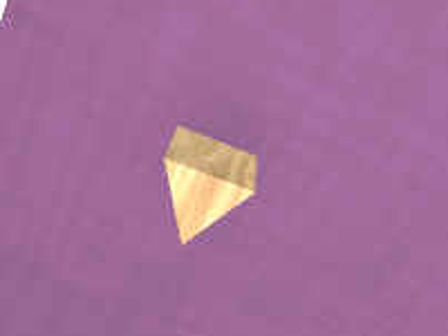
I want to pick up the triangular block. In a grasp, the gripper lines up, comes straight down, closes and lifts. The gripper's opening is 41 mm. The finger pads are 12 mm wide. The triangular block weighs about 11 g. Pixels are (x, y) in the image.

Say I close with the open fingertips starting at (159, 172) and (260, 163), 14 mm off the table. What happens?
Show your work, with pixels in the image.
Way in: clear.
The fingers overlap it by 19 mm from their tips.
Width at the pads: 30 mm
Once gripped, the pads press on it head-on.
Weight: about 11 g
Center of mass: (205, 180), 6 mm horizontally from the middle of where it's gripped
The pads can hold that.
Answer: It's held firmly, and lifts cleanly.
